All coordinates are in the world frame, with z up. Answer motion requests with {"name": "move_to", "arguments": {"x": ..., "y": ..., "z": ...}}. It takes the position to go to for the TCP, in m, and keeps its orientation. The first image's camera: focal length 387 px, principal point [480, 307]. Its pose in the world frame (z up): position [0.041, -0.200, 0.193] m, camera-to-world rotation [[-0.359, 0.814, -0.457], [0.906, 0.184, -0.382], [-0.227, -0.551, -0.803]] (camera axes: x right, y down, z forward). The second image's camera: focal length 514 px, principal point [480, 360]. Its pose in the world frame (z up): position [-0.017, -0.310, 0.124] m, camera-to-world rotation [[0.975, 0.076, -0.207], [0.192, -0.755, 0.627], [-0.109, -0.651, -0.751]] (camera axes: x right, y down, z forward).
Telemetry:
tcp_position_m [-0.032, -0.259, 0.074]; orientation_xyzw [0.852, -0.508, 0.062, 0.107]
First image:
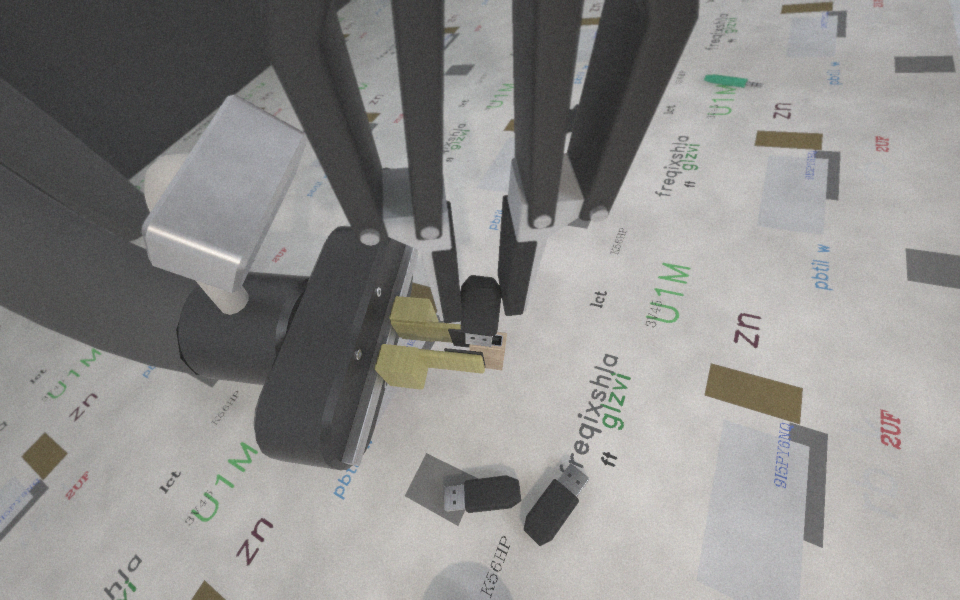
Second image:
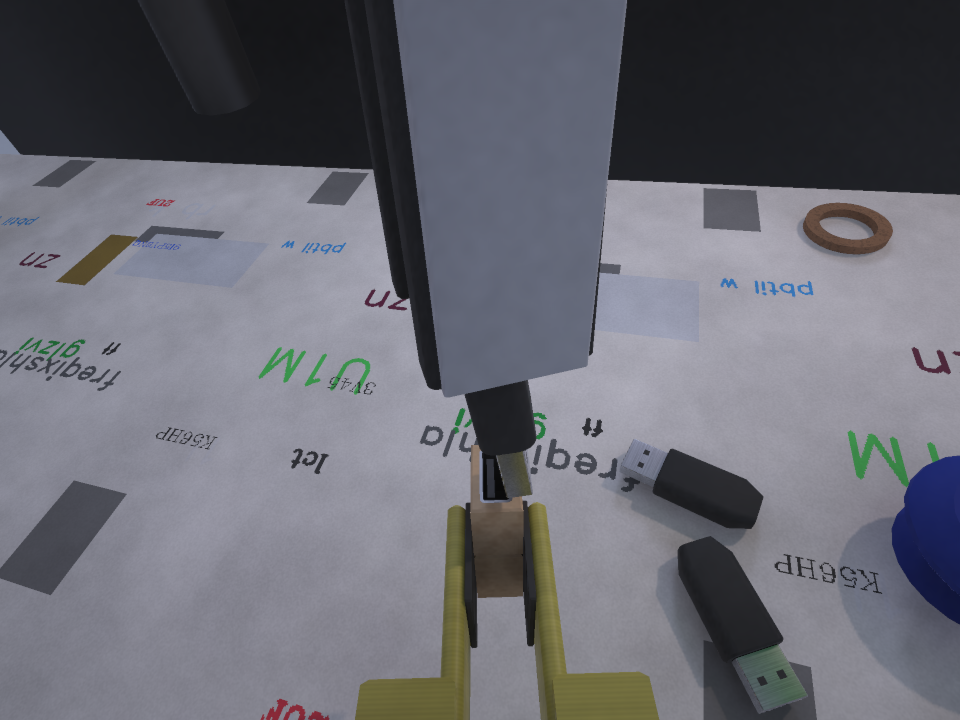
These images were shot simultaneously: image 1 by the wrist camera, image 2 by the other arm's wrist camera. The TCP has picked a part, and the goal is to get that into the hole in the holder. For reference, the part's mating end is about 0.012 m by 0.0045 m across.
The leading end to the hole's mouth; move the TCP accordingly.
{"name": "move_to", "arguments": {"x": -0.037, "y": -0.257, "z": 0.068}}

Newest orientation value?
[0.852, -0.508, 0.062, 0.107]
